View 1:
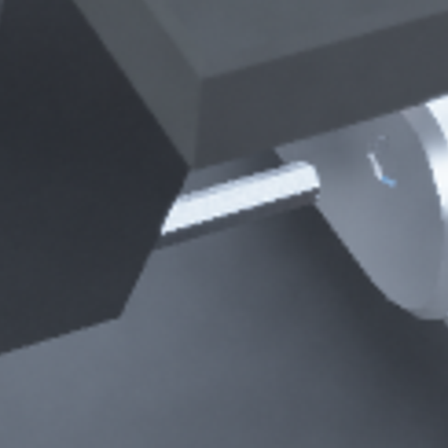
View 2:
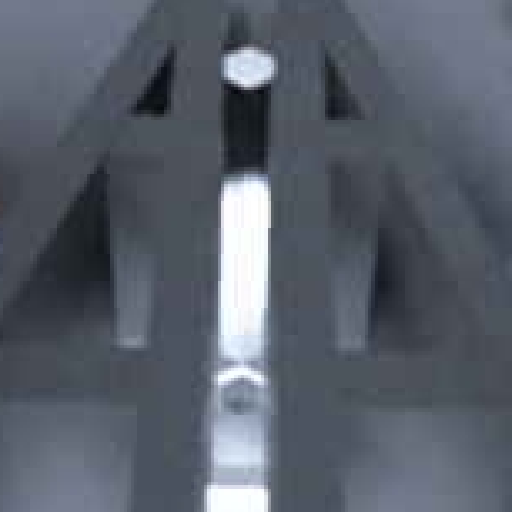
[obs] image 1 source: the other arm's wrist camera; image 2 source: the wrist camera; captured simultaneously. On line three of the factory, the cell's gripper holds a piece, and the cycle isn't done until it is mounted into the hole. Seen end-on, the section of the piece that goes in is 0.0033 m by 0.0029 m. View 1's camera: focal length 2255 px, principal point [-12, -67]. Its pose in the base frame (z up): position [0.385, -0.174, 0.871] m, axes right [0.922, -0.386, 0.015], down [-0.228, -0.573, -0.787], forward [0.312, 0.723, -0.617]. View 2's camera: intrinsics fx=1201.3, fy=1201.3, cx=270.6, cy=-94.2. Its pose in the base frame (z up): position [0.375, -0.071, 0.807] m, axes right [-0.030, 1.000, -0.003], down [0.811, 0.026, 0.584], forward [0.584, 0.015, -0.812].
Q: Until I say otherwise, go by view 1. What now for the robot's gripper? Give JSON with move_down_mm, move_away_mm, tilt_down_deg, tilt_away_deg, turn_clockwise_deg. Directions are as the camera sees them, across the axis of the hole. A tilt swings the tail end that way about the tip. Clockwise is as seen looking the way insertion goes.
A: {"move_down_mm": 0.0, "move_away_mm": 0.0, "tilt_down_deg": 0, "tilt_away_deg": 0, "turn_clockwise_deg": 0}
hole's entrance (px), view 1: [382, 159]
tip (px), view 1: [311, 180]
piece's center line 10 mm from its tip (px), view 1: [193, 215]
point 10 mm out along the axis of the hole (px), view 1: [266, 193]
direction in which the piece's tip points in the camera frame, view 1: [0.92, -0.23, 0.31]
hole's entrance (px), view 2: [240, 391]
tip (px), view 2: [241, 345]
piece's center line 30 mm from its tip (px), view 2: [248, 60]
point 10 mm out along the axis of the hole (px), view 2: [242, 315]
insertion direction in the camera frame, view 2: [-0.03, 0.81, 0.58]
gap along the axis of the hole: 6.2 mm
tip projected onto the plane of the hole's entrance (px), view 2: [240, 391]
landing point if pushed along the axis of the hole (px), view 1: [382, 159]
